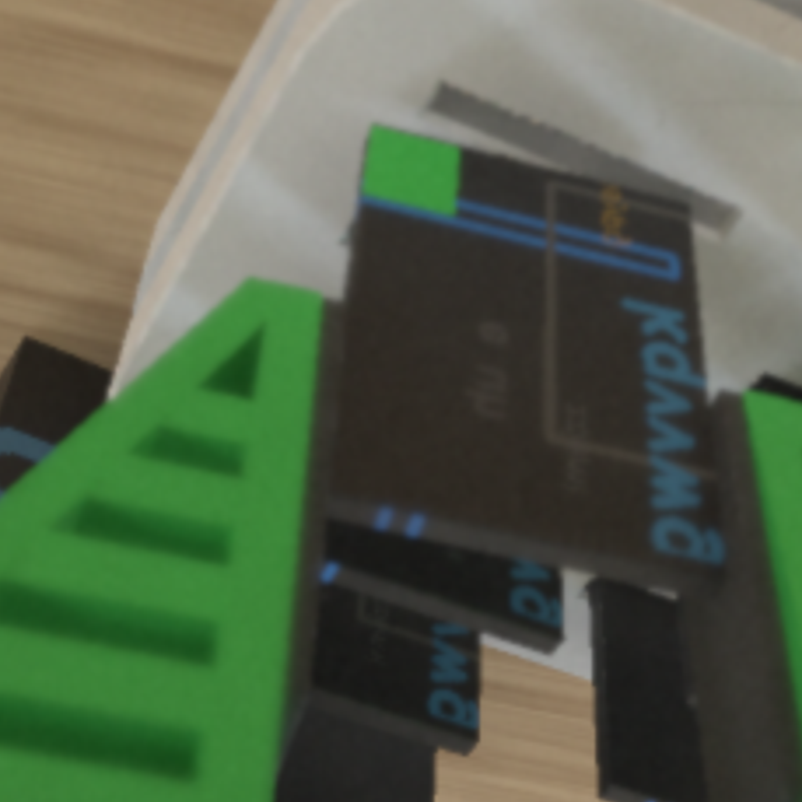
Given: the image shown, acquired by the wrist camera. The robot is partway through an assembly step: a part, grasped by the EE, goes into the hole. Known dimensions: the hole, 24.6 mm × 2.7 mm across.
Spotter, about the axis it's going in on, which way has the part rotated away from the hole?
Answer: Counterclockwise
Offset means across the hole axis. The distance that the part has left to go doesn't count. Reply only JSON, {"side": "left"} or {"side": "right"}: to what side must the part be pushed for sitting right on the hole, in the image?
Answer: {"side": "right"}
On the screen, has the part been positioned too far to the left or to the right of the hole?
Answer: It has been positioned too far to the left.
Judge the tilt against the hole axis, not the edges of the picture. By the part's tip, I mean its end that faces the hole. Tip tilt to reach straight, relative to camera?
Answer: 2.6° away from the camera.
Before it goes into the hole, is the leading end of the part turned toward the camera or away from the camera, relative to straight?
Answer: toward
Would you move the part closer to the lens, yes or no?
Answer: No
